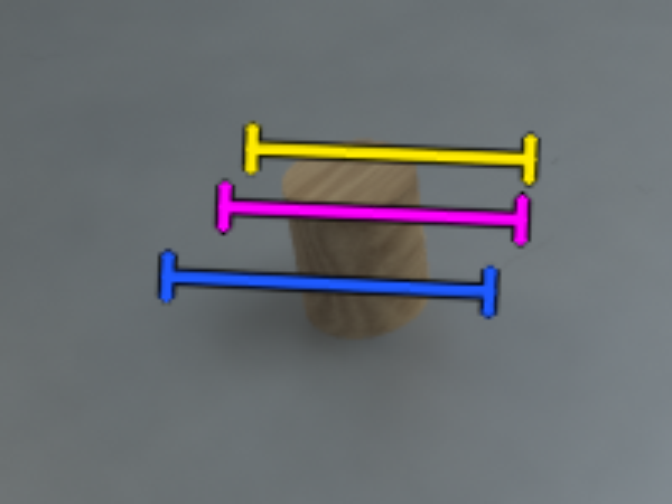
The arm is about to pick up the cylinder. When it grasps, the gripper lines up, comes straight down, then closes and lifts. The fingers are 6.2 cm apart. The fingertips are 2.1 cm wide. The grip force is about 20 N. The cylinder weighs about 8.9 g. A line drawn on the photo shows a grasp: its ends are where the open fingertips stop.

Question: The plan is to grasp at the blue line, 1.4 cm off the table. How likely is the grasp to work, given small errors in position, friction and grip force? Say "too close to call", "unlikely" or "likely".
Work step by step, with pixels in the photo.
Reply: Open fingertips: (167, 276) and (489, 291)
Way in: clear.
The fingers overlap it by 1.5 cm from their tips.
Width at the pads: 2.3 cm
Once gripped, the pads press on it about 15° from head-on.
Weight: about 8.9 g
Center of mass: (359, 237), 0.9 cm horizontally from the middle of where it's gripped
The pads can hold that.
Answer: likely
